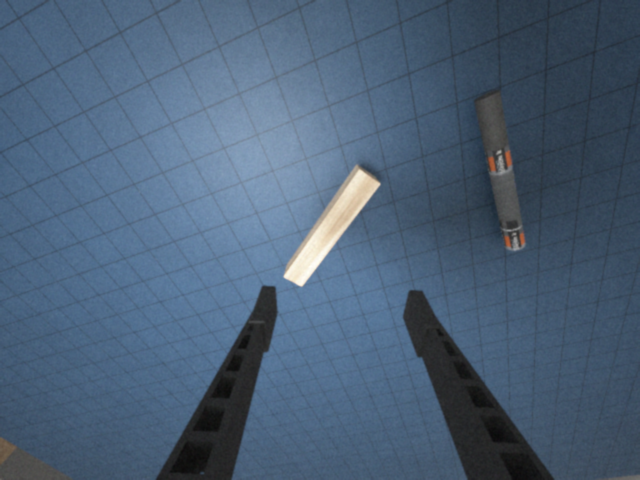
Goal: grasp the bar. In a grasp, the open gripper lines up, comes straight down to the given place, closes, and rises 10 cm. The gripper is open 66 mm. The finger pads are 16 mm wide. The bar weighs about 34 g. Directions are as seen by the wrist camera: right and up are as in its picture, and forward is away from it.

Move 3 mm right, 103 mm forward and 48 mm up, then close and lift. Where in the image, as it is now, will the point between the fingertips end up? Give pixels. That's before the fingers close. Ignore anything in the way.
(335, 223)

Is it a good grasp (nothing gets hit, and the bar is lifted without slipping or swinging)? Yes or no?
Yes

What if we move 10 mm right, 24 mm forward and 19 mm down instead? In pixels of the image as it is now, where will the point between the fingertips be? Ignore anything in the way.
(354, 323)

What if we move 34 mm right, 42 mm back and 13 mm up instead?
(448, 293)
